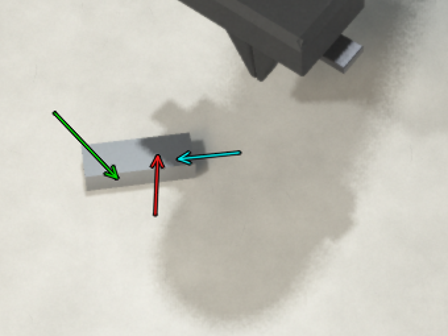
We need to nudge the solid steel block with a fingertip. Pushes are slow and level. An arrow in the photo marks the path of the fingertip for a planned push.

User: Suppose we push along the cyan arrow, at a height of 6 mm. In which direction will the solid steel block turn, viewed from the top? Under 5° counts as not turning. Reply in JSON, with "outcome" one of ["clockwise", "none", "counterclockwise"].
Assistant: {"outcome": "none"}
